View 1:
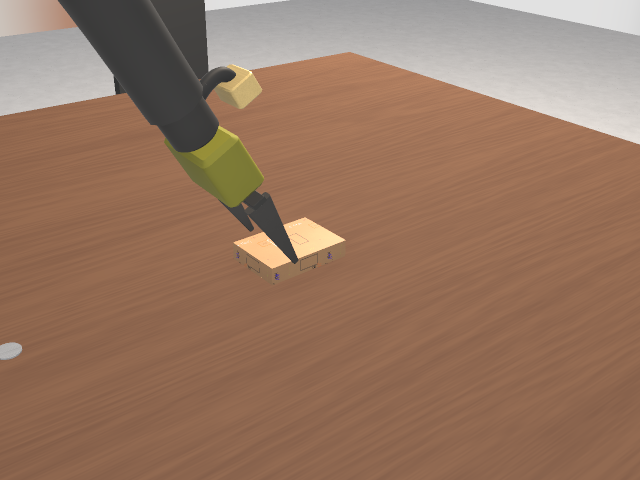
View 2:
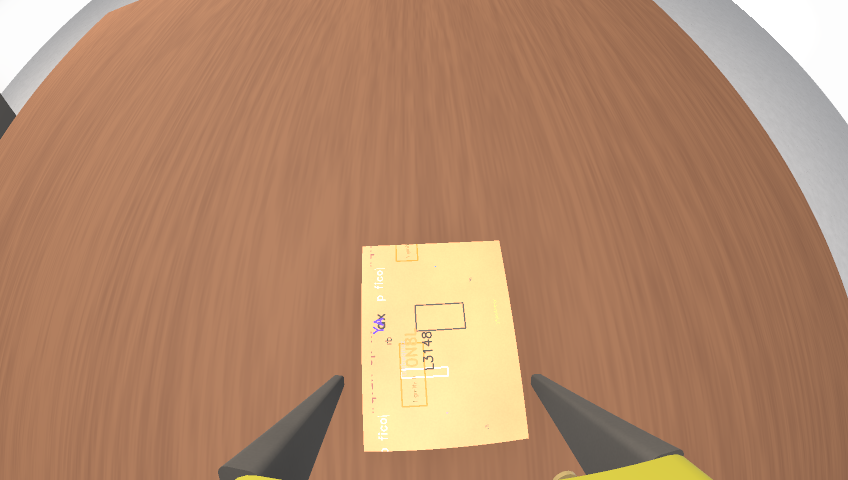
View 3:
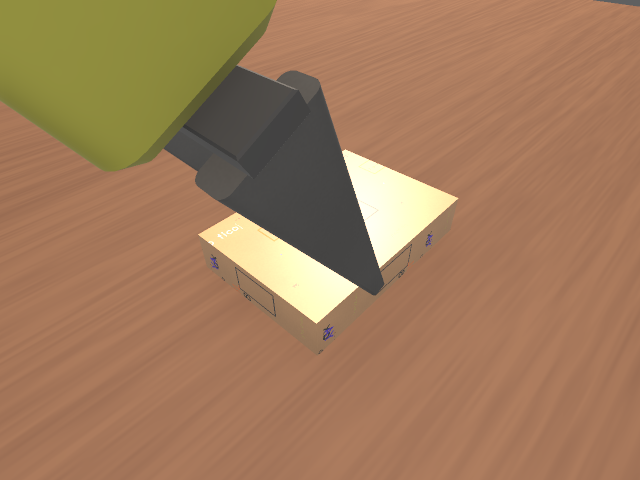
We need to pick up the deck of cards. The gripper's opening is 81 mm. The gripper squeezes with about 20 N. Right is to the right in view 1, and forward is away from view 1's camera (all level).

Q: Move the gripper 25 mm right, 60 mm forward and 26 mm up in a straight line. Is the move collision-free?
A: Yes
